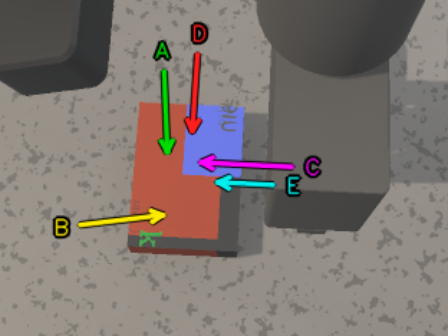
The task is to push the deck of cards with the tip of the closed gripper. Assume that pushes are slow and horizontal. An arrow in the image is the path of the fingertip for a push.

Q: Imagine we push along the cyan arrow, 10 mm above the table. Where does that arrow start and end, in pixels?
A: From [272, 184] to [218, 182]

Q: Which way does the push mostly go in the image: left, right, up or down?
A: left

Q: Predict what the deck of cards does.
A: It slides along with almost no turn.
